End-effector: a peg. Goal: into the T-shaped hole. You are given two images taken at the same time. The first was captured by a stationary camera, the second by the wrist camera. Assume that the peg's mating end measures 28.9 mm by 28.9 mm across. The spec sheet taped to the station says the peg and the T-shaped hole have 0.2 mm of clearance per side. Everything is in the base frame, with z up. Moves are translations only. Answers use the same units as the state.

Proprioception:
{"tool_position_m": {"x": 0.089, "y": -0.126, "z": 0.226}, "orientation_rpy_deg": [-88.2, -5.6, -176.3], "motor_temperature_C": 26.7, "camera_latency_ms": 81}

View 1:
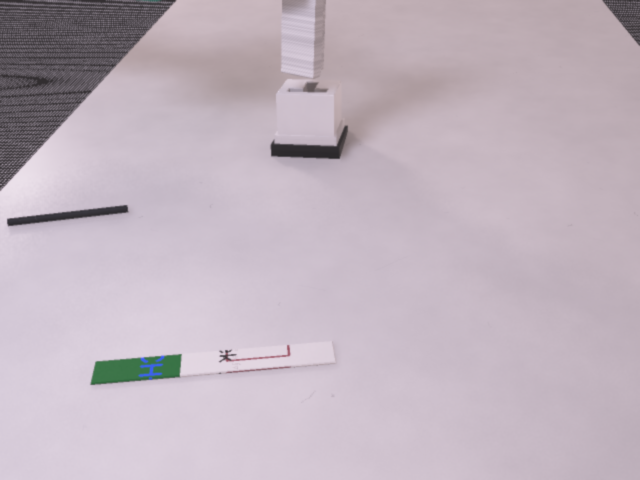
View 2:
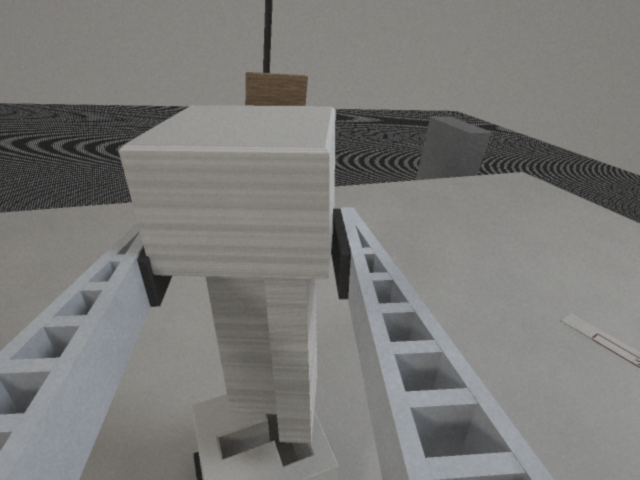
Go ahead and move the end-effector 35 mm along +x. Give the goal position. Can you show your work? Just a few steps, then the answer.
Now at {"x": 0.089, "y": -0.126, "z": 0.226}
Move by {"x": 0.035, "y": 0.000, "z": 0.000}
x: 0.089 + 0.035 = 0.124
y: -0.126 + 0.000 = -0.126
z: 0.226 + 0.000 = 0.226
Final answer: {"x": 0.124, "y": -0.126, "z": 0.226}
